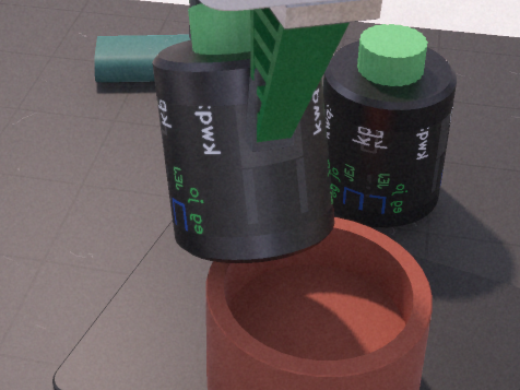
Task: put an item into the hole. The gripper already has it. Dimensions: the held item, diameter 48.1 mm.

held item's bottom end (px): x=254, y=234
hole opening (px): x=317, y=287
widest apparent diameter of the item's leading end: 146 px
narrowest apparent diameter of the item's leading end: 53 px
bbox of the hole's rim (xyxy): [224, 225, 412, 360]
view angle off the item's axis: 69°
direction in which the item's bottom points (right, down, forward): [0.12, 0.97, 0.22]
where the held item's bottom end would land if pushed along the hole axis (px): x=254, y=261
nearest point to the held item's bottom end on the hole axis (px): x=319, y=259
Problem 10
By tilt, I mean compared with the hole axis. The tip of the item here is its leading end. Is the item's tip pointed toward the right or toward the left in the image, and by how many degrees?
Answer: Toward the right, 8°
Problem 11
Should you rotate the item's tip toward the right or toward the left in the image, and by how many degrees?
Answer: Toward the left, 8°
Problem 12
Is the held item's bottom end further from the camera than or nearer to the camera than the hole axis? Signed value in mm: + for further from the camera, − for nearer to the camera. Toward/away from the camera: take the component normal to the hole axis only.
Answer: 9.2
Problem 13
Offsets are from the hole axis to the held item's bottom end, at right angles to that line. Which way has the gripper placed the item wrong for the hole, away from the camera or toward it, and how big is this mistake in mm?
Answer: Away from the camera, 9.2 mm.
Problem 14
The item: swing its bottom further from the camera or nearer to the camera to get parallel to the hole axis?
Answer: further
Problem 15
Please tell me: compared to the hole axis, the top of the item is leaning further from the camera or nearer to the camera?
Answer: further
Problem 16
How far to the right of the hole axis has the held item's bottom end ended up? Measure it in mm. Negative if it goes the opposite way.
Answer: -19.5
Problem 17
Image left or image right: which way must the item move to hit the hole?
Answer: Image right
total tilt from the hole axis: 22°
